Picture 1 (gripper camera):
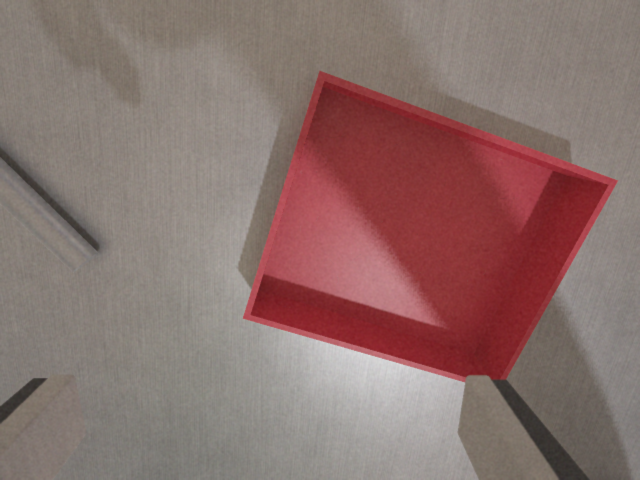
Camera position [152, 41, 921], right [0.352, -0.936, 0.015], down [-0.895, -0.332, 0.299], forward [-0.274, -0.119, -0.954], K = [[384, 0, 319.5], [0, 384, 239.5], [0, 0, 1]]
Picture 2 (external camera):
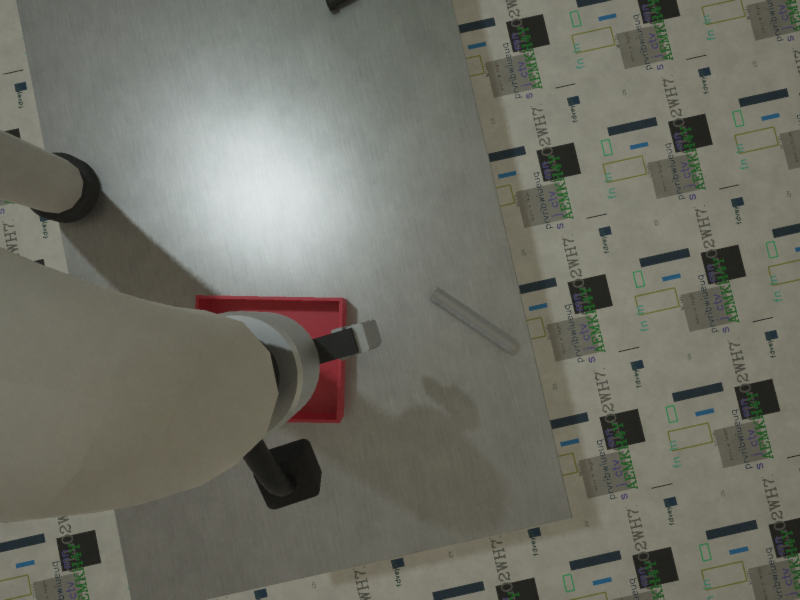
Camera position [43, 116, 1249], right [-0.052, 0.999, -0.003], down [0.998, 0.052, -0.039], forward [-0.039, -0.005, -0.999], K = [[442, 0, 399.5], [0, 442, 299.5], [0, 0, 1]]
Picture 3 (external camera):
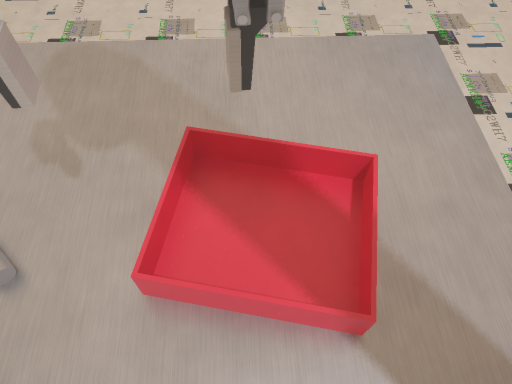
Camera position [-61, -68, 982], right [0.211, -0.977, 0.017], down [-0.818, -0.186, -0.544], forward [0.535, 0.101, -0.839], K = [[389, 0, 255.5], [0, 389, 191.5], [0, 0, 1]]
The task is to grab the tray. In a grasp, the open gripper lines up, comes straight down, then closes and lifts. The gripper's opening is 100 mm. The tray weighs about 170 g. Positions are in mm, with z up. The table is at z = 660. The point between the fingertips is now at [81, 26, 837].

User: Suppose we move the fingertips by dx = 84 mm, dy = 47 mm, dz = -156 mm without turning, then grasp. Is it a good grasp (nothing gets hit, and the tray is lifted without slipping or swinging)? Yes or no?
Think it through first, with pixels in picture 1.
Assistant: Open fingertips: [182, 75] and [356, 79]
Their height above the table: 21 mm
Way in: a finger hits the tray at [360, 85].
Answer: No

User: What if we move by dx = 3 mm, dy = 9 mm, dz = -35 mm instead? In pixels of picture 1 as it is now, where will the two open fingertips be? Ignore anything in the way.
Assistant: [115, 317] and [405, 319]

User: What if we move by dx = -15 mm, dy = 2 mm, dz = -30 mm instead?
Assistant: [117, 373] and [404, 374]

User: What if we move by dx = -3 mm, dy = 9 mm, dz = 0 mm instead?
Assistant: [44, 402] and [425, 403]

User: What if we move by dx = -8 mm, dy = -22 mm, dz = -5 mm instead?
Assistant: [164, 433] and [509, 433]
